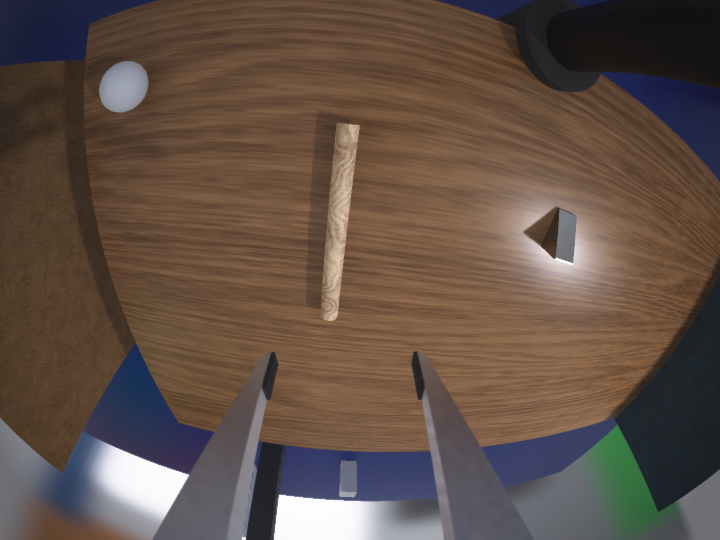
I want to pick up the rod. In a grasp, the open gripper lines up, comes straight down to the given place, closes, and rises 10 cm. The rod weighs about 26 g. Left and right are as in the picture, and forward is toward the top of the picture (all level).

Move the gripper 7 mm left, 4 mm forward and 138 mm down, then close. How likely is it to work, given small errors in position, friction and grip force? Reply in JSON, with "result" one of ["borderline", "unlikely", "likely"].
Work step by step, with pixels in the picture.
Open fingertips: (301, 233) and (377, 232)
Their height above the table: 7 mm
Way in: clear.
The fingers overlap it by 10 mm from their tips.
Width at the pads: 18 mm
Once gripped, the pads press on it about 5° from head-on.
Weight: about 26 g
Center of mass: (336, 232), 1 mm horizontally from the middle of where it's gripped
The pads can hold that.
Answer: {"result": "likely"}
